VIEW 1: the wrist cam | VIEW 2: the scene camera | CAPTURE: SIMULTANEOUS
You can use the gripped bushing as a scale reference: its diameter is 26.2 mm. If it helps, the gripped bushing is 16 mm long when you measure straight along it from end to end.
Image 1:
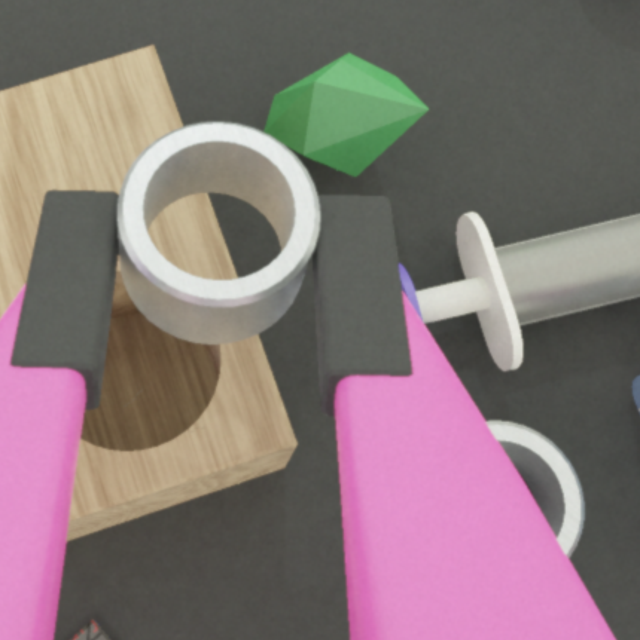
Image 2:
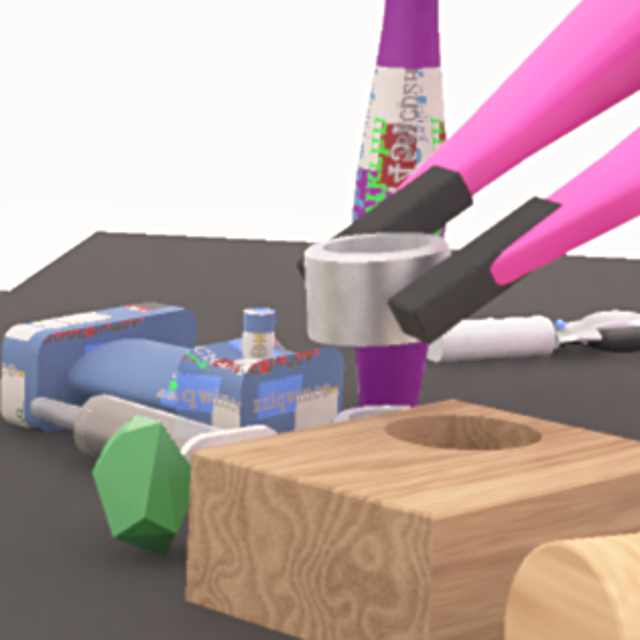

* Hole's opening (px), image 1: (128, 359)
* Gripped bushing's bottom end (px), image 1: (212, 256)
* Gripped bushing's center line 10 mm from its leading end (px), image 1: (216, 228)
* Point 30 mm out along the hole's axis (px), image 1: (115, 309)
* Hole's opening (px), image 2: (462, 432)
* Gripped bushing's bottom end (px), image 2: (380, 331)
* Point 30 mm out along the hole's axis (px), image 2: (473, 271)
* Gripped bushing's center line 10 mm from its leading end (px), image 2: (378, 278)
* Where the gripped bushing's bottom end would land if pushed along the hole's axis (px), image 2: (374, 421)
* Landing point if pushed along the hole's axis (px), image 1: (210, 289)
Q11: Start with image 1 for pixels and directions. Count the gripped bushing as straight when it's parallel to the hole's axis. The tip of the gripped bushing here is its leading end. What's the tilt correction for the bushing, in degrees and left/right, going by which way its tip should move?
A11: 3° right
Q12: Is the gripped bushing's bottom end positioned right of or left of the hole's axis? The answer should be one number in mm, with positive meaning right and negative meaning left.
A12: 13
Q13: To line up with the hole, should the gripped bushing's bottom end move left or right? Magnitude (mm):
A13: 13 mm left
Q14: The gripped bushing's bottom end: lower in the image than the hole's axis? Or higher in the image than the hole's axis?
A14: Higher
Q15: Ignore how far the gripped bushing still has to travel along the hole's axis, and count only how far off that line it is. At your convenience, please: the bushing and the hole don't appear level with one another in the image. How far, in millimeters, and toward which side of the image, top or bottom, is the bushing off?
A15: Toward the top, 11 mm
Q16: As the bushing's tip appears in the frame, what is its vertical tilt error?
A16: Tip tilted down
